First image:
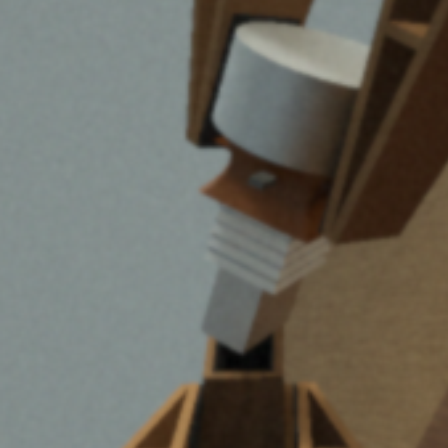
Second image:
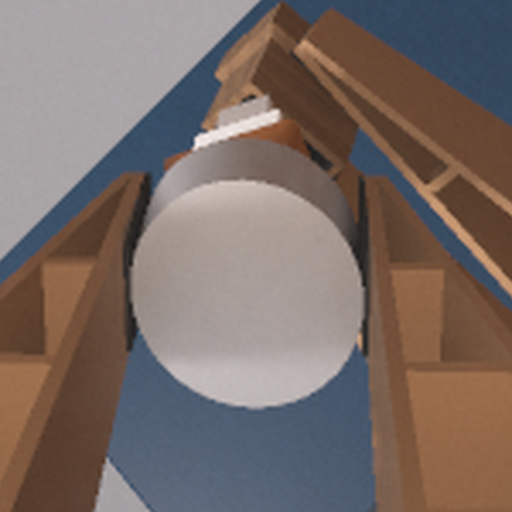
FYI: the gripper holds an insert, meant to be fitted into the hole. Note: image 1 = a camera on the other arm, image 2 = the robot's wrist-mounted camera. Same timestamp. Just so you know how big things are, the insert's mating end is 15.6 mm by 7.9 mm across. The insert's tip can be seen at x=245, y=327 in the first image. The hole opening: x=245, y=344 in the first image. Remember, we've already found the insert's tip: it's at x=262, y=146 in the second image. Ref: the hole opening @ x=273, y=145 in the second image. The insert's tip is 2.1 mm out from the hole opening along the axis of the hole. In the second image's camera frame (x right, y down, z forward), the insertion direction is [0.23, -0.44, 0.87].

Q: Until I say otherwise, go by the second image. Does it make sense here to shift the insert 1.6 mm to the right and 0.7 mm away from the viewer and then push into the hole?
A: Not yet. Swing the insert's back end 6.6 degrees to the left and 15.7 degrees away from the viewer, pivoting on its tip. Twist it 28.0 degrees anticlockwise, as seen from its back end. Then make that move, and guide it straight in.
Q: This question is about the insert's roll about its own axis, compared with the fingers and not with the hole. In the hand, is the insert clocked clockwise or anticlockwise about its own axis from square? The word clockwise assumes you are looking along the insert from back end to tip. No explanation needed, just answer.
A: anticlockwise
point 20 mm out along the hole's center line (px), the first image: x=241, y=229
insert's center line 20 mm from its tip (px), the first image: x=279, y=217
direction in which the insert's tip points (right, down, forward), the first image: [-0.27, 0.89, 0.37]
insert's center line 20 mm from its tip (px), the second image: x=256, y=201
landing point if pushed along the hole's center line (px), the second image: x=265, y=138
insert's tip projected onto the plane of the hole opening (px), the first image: x=245, y=338
